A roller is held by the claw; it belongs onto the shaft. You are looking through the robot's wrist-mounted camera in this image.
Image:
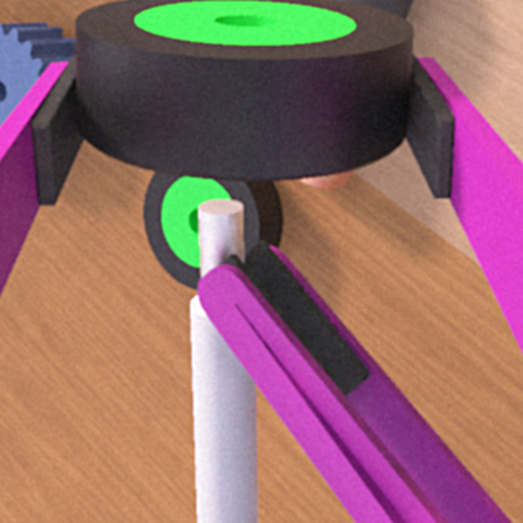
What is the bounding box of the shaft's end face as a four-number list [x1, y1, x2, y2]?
[198, 199, 242, 215]

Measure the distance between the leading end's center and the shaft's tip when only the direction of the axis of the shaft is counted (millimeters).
28.5

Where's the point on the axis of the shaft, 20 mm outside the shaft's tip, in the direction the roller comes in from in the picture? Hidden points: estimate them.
(218, 107)

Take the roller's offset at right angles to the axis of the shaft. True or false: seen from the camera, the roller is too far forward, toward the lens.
True

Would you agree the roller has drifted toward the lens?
Yes

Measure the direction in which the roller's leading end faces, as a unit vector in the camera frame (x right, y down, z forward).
[-0.03, 0.96, 0.29]

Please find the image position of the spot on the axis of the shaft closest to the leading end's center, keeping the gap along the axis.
(217, 63)

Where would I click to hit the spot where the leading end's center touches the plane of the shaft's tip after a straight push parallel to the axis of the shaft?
(245, 305)

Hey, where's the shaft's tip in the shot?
(220, 206)

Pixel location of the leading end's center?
(242, 127)

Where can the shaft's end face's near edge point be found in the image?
(220, 215)

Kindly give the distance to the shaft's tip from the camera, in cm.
19.8 cm

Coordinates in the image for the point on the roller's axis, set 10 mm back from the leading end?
(244, 60)

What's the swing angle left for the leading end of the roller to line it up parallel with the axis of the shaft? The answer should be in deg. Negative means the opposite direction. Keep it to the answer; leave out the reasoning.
-2

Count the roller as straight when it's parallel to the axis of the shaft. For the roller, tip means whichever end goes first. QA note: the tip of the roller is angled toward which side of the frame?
Left
